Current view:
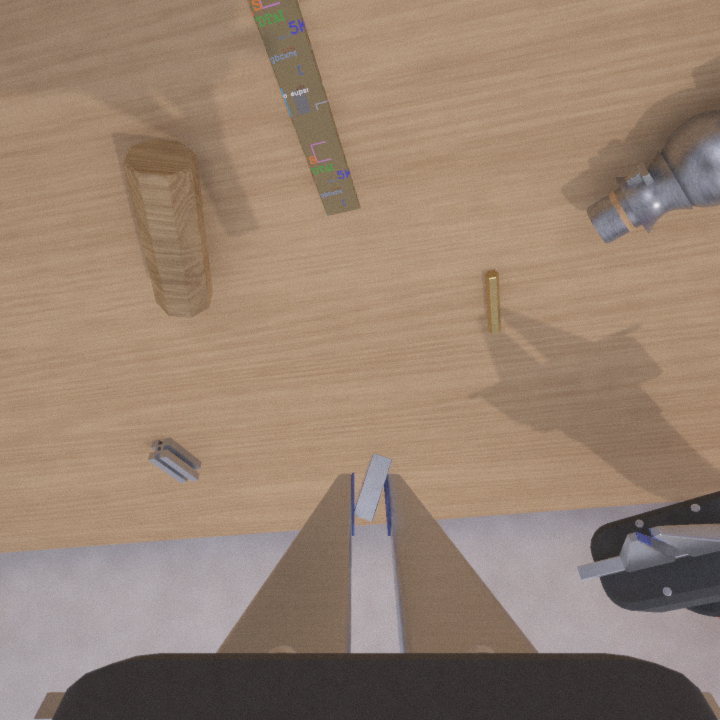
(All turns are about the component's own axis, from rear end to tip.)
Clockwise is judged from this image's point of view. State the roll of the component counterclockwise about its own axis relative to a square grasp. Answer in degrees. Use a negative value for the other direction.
-18.8
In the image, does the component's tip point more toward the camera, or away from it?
away
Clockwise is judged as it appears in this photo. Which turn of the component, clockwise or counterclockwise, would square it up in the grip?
counterclockwise
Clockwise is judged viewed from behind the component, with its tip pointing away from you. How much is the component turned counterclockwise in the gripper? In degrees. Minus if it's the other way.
-18.8
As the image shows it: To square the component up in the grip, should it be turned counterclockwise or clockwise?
counterclockwise
